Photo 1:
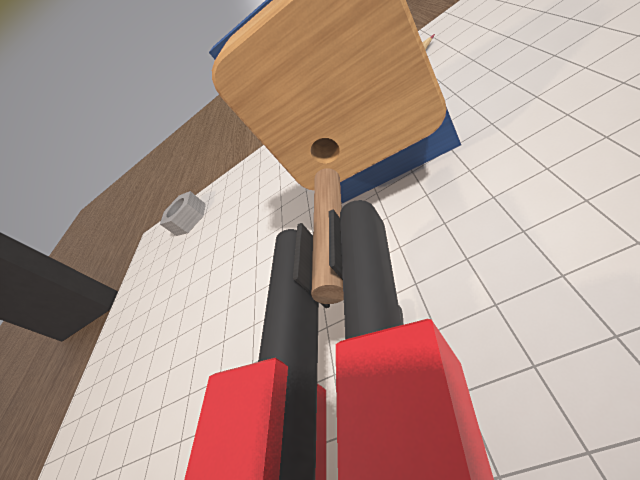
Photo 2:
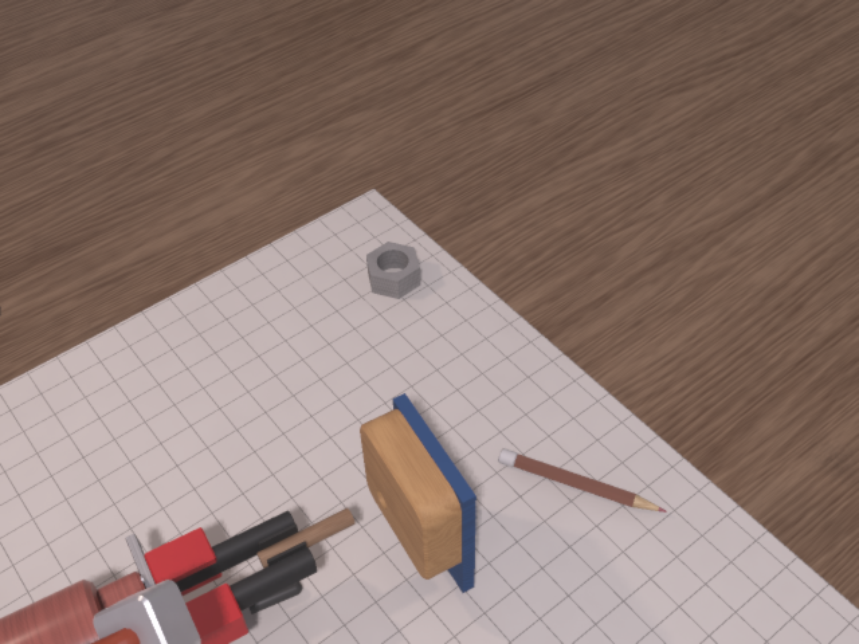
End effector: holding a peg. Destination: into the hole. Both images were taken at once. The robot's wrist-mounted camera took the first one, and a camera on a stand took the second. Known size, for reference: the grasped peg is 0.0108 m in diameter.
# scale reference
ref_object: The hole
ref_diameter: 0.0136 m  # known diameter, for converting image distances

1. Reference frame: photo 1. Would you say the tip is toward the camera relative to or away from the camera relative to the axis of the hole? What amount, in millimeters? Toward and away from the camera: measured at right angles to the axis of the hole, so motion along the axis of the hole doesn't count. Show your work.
Photo 1: tip at (327, 178), hole at (325, 151)
Photo 2: tip at (351, 515), hole at (381, 499)
Let g be the gap along the axis, d the offset away from photo 1's camera, and s the offset to the right in photo 1
s ≈ 0.9 mm
In photo 1 it looks 11.5 mm out along the axis: 0.53 g + 0.85 d = 11.5
In photo 2 it looks 20.4 mm out along the axis: 0.98 g + 0.19 d + 0.01 s = 20.4
Solving: g = 20.7 mm, d = 0.6 mm
Final answer: away, 0.6 mm
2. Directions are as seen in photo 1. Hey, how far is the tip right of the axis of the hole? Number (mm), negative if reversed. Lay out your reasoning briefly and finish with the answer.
Tip at (327, 178), hole at (325, 151)
Gap along the axis ≈ 20.7 mm
Pushed straight in, it lands at (327, 152)
Its miss has a component of 1.9 px right
Scale that way ≈ 2.13 px/mm
Offset = 1.9 / 2.13 = 0.9 mm
Final answer: 0.9
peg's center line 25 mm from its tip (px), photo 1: (327, 219)
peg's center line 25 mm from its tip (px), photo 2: (312, 535)
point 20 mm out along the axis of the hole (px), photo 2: (351, 513)
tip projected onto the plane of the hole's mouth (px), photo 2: (381, 500)
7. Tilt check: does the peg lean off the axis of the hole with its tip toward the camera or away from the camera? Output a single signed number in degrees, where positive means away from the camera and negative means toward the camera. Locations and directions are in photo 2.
0
